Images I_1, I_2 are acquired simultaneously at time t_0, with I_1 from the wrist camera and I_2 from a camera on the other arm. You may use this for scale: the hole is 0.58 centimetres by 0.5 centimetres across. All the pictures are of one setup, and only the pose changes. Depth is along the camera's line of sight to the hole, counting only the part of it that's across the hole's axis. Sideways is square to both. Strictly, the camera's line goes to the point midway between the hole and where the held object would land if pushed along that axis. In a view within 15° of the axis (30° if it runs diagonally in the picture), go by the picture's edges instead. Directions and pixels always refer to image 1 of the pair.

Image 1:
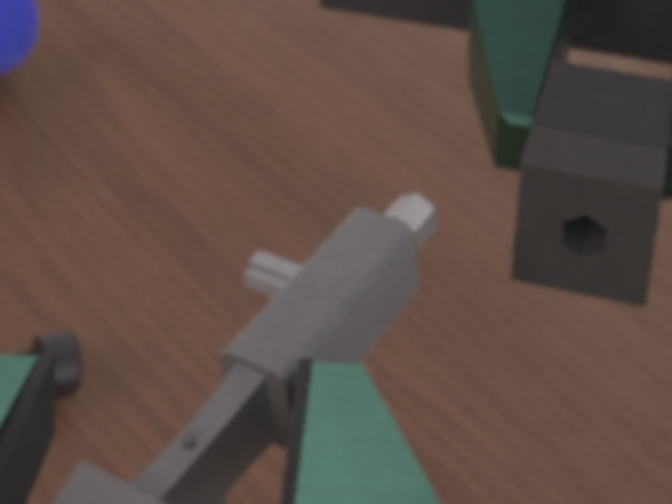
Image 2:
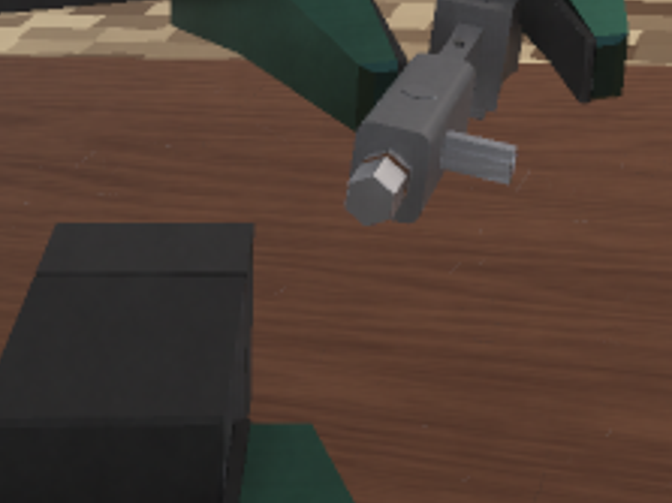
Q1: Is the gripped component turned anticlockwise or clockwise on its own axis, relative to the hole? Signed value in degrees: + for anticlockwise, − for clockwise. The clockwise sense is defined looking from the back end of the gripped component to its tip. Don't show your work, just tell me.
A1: 6

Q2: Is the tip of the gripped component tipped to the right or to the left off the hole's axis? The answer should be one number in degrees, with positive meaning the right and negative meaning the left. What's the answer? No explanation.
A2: 15

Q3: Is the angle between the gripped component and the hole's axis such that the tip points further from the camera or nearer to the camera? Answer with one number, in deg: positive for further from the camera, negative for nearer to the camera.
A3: -9
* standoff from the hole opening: 8.1 mm

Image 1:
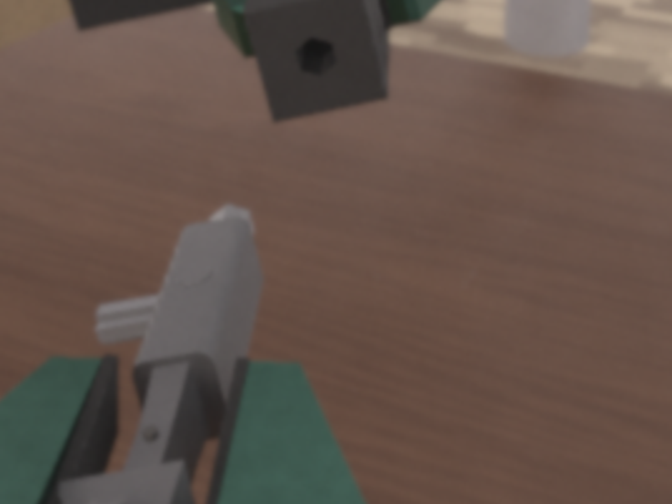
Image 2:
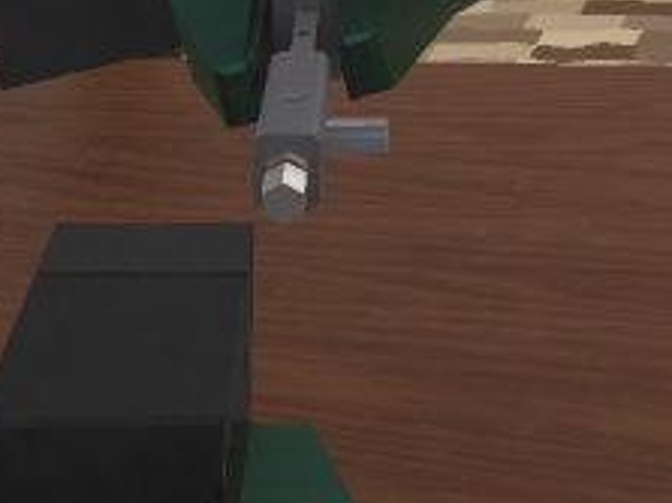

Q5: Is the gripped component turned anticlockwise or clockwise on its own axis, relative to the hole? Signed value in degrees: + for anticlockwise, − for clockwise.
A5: -2

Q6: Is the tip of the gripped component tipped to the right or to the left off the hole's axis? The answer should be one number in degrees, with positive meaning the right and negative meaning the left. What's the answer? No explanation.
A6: 1

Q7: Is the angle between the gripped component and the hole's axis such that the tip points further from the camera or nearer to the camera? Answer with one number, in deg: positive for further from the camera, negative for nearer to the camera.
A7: 0
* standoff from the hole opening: 26.9 mm

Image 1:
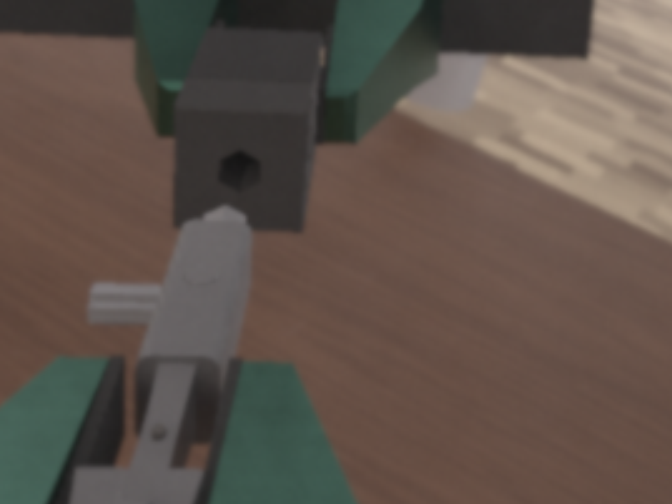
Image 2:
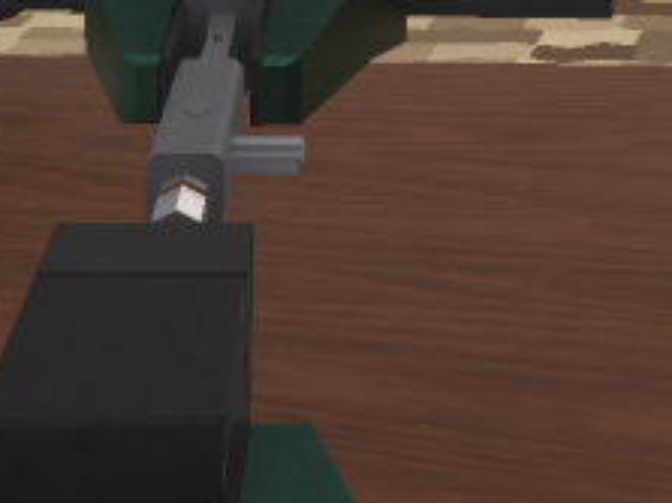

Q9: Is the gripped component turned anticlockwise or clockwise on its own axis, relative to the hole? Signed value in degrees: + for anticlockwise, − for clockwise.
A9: 0

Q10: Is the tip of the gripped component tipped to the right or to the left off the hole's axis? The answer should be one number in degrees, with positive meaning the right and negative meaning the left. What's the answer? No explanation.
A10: 0

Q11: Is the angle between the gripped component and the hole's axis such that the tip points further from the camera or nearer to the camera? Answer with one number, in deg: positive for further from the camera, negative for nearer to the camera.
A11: 0
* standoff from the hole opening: 11.5 mm

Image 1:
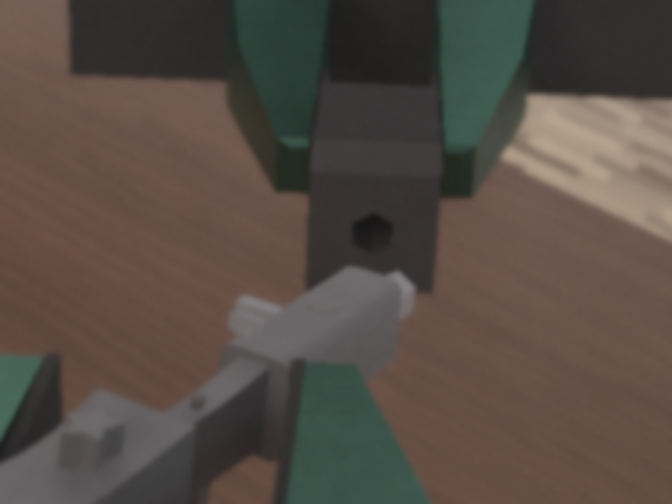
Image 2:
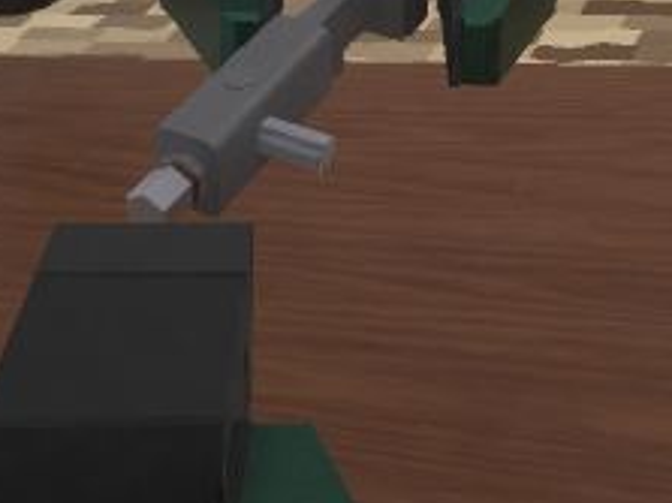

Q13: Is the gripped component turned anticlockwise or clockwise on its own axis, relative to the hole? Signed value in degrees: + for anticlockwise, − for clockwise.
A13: 0

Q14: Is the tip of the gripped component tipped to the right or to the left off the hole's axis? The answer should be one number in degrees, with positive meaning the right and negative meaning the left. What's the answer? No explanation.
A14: 28

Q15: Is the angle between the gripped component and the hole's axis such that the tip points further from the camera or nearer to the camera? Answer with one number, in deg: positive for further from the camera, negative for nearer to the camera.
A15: 13
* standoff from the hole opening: 12.8 mm

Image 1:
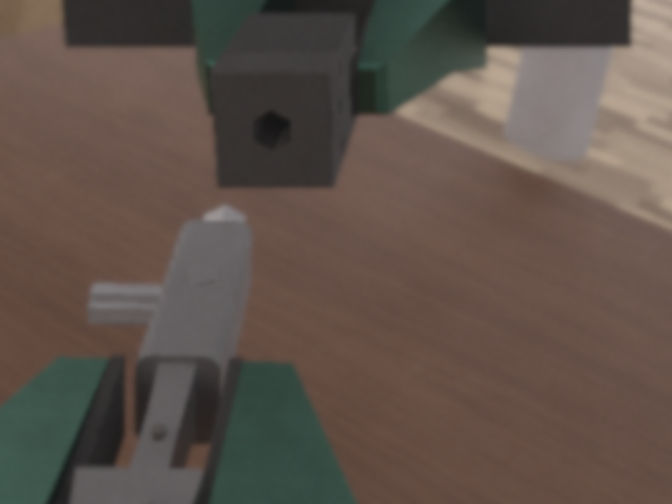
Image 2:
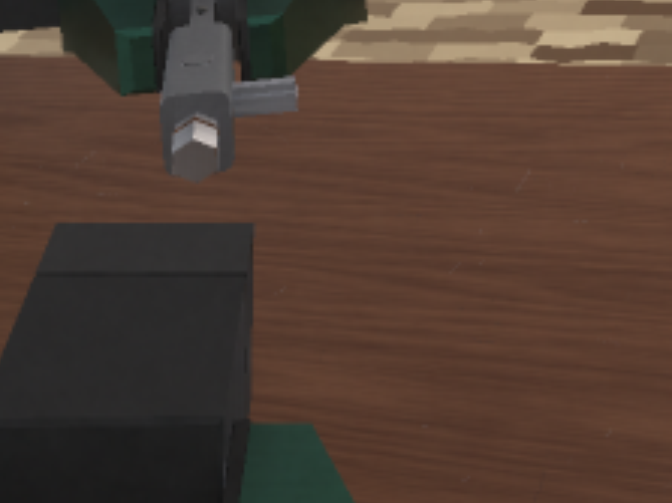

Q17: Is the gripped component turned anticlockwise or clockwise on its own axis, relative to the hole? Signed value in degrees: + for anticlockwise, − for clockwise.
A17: -5

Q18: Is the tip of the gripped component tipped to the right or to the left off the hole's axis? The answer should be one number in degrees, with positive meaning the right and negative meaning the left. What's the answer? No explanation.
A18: -6

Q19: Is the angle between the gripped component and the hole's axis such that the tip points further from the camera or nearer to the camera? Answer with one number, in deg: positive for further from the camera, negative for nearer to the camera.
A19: -1
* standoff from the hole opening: 24.7 mm

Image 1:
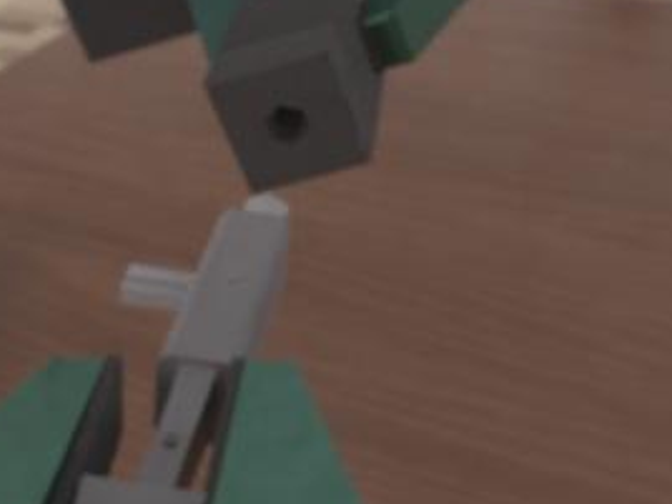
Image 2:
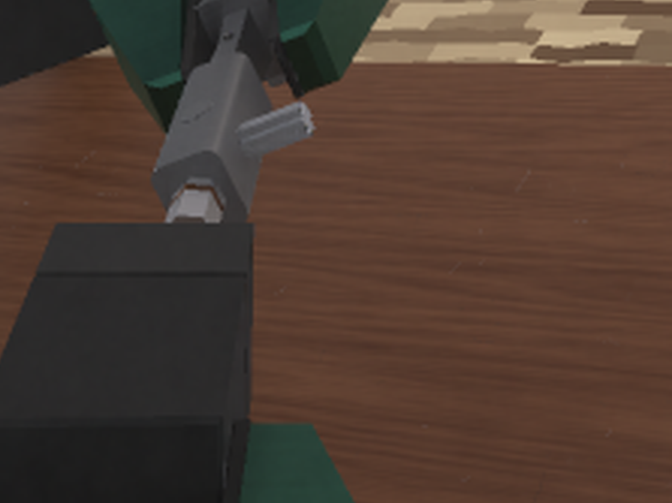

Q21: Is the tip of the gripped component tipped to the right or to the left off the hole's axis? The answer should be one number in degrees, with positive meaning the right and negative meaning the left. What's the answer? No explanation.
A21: 3

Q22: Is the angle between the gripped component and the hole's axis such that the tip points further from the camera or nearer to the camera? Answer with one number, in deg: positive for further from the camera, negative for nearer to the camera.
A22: 0
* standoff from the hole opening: 14.1 mm
